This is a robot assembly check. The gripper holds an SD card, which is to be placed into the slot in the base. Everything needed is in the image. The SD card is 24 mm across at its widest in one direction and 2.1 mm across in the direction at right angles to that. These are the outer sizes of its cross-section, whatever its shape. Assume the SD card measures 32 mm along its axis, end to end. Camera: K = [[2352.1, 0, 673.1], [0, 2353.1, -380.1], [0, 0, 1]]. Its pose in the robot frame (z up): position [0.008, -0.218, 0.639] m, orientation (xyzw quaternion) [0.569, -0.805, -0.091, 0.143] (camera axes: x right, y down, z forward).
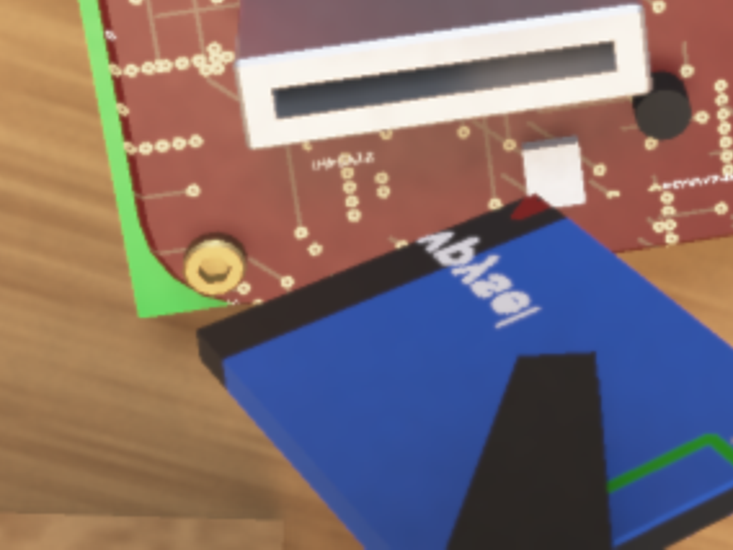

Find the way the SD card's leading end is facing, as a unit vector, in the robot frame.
[0.10, 0.45, -0.89]

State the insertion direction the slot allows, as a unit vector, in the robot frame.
[0.00, 0.00, -1.00]

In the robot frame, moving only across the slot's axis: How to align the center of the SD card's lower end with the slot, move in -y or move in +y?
-y

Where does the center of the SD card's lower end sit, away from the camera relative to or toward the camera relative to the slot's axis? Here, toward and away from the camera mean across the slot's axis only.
away

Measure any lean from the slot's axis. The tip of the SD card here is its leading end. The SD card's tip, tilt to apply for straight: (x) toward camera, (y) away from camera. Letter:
x

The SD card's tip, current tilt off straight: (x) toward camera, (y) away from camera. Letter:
y

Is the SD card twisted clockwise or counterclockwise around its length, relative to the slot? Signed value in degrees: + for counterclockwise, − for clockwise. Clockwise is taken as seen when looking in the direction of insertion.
-2

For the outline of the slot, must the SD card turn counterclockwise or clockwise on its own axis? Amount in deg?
2° counterclockwise

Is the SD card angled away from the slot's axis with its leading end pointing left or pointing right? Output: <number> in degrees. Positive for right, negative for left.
-27

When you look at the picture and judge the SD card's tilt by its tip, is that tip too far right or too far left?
The tip is too far left.

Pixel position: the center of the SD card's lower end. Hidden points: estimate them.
(373, 271)

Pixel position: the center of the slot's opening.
(445, 79)

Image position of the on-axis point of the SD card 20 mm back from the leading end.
(538, 426)

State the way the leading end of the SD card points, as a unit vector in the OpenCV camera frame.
[-0.57, -0.22, 0.79]

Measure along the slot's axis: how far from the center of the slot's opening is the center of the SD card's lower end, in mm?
20.1 mm

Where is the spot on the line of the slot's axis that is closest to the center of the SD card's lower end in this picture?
(457, 237)

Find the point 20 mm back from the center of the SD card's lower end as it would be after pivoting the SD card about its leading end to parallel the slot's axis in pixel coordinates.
(375, 478)

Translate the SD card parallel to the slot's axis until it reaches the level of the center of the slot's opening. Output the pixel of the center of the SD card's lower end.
(371, 109)
